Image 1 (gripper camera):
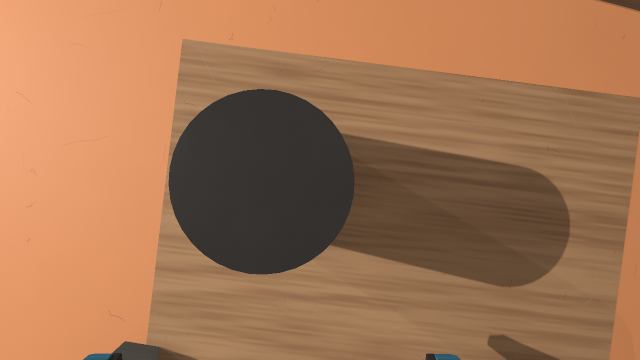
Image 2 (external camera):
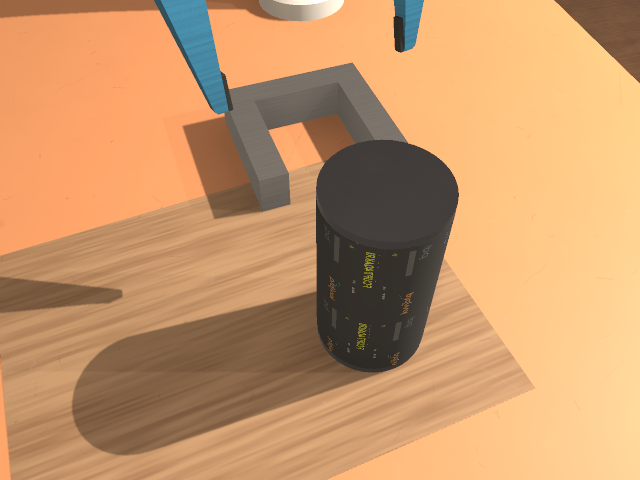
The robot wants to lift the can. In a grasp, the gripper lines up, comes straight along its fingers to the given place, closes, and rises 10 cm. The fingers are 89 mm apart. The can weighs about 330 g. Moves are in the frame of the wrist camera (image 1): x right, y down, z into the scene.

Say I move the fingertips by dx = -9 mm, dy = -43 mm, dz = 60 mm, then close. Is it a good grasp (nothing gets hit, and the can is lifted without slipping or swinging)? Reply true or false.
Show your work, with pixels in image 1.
Open fingertips: (160, 202) and (372, 204)
Their height above the table: 91 mm
Way in: clear.
The fingers overlap it by 33 mm from their tips.
Width at the pads: 63 mm
Once gripped, the pads press on it about 15° from head-on.
Weight: about 330 g
Center of mass: (274, 179)
The pads can hold that.
Answer: true

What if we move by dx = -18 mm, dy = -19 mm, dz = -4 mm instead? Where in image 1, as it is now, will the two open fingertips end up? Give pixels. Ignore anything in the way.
(52, 298) and (364, 299)

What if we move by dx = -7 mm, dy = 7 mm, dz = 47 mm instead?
(154, 332) and (381, 333)

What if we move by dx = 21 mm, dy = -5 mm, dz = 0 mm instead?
(193, 343) and (494, 344)

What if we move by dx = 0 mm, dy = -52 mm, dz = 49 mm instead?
(173, 181) and (398, 183)
